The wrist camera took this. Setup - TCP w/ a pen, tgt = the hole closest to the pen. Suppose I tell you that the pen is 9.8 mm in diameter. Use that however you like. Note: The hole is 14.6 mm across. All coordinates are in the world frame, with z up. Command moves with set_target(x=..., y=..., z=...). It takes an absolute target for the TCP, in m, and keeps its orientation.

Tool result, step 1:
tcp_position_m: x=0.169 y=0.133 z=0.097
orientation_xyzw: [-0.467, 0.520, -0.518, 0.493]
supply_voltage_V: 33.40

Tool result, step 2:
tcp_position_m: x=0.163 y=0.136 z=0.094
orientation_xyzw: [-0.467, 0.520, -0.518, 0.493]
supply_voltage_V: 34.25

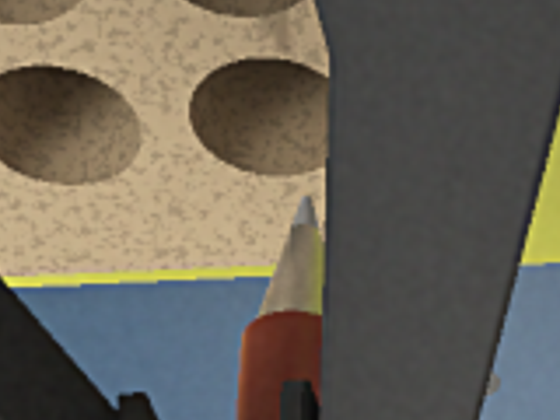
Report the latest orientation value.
[-0.467, 0.520, -0.518, 0.493]

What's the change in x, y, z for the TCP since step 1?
x=-0.006 y=0.003 z=-0.003

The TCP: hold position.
set_target(x=0.163, y=0.136, z=0.094)

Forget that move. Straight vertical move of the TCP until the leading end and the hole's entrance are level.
set_target(x=0.163, y=0.136, z=0.087)
